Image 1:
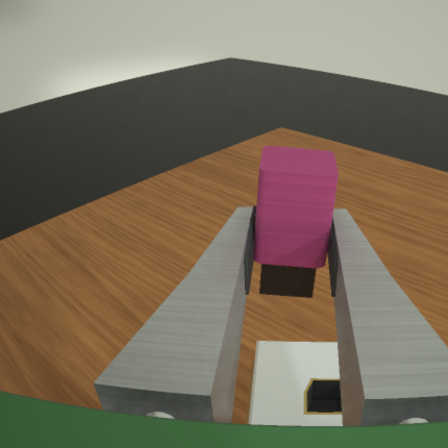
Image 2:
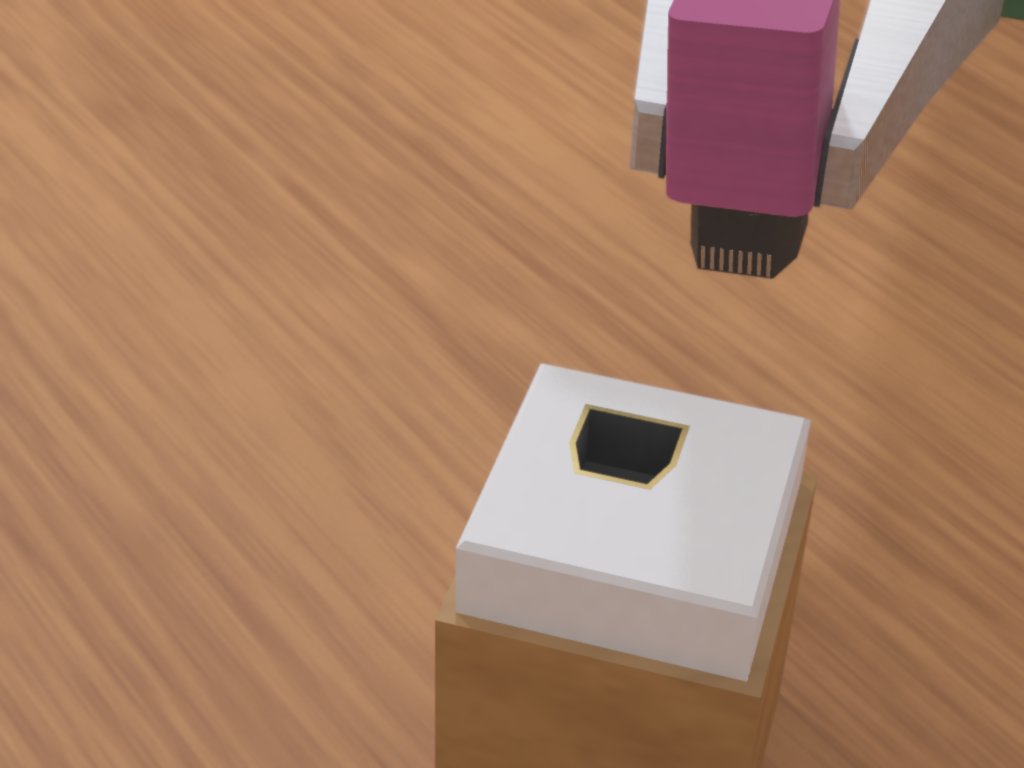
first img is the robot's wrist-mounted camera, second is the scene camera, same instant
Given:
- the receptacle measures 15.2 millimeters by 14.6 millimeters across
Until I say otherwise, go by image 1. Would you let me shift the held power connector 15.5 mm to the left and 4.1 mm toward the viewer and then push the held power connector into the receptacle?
No. That move goes the wrong way. Tilt the held power connector's tail end 4 degrees to the left, pivoting on its bottom. Shift the held power connector 15.5 mm to the right and 4.1 mm toward the viewer. Then push it straight in.

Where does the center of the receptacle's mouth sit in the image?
(329, 396)

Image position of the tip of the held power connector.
(286, 281)

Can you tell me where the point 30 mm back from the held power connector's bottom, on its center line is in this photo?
(295, 188)

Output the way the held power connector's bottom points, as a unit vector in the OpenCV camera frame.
[-0.08, 0.90, 0.42]

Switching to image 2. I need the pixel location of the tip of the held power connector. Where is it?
(745, 246)

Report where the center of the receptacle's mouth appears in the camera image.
(624, 447)

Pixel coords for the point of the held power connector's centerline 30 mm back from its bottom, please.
(753, 50)

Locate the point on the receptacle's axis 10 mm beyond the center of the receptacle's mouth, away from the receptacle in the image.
(629, 398)

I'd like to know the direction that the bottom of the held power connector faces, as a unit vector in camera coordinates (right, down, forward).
[0.04, 0.78, 0.62]

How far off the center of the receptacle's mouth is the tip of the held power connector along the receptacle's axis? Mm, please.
45.4 mm

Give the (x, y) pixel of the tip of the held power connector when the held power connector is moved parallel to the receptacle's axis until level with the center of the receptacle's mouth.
(714, 489)

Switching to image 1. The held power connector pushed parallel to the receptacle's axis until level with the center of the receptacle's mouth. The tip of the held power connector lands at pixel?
(284, 384)
